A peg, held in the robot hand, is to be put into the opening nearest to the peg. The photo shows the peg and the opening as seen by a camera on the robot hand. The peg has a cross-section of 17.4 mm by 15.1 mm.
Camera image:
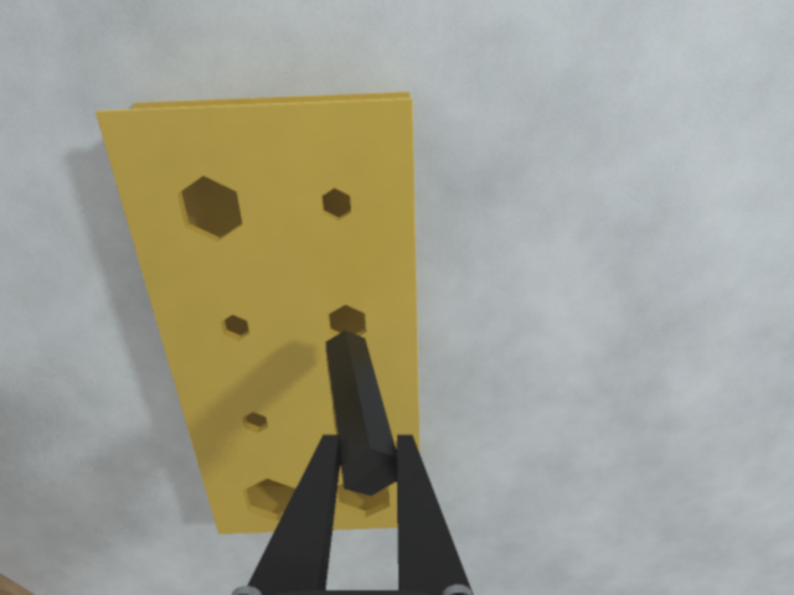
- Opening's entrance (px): (347, 323)
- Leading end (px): (345, 349)
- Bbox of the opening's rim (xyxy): [327, 305, 366, 340]
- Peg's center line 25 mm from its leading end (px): (353, 389)
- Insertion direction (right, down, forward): [-0.01, -0.45, 0.89]
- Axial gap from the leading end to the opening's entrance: 24 mm
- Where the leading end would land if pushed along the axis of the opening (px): (350, 319)

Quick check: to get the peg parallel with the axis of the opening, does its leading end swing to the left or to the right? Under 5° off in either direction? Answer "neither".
Right

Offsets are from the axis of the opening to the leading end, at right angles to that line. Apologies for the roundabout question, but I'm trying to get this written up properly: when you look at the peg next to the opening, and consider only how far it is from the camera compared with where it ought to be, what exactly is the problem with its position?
It's too close to the camera

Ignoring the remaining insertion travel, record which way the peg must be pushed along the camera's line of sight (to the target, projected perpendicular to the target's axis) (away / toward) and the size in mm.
Away, 2 mm
